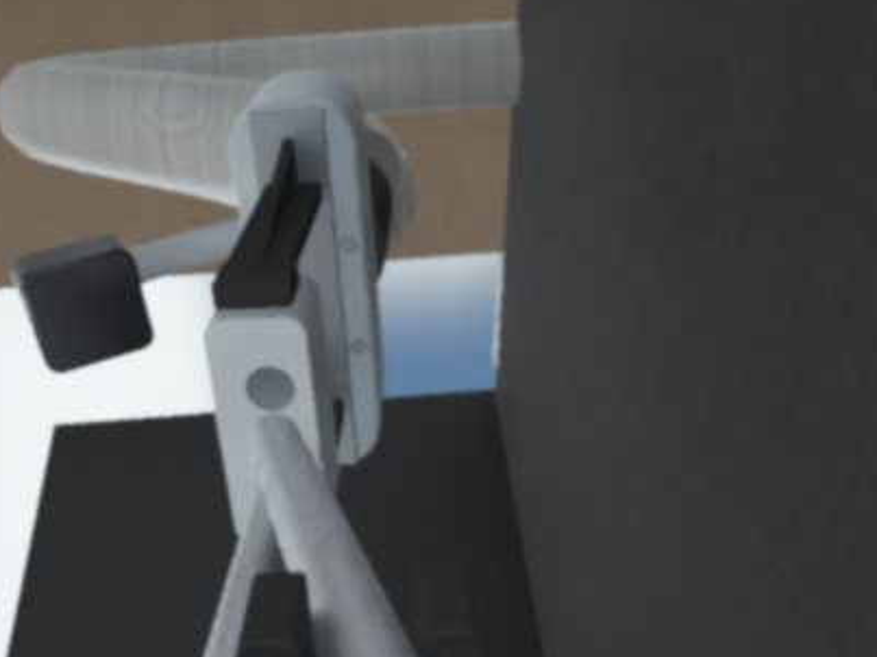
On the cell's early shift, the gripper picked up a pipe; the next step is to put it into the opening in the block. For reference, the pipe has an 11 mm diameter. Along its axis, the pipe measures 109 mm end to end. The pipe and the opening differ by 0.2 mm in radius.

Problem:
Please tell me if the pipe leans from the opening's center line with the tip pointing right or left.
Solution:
Left

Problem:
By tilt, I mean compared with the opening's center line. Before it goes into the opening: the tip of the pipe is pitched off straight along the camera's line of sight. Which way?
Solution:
Away from the lens

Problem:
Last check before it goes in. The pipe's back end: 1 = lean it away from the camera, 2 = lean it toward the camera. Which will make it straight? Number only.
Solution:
1
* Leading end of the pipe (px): (273, 439)
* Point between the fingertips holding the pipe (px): (366, 624)
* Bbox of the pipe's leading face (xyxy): [247, 413, 300, 464]
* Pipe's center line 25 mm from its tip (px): (289, 476)
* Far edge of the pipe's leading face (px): (267, 463)
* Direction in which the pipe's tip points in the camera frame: [-0.24, -0.28, 0.93]
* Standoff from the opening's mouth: 22.9 mm
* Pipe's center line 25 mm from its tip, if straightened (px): (254, 504)
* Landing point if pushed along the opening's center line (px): (288, 389)
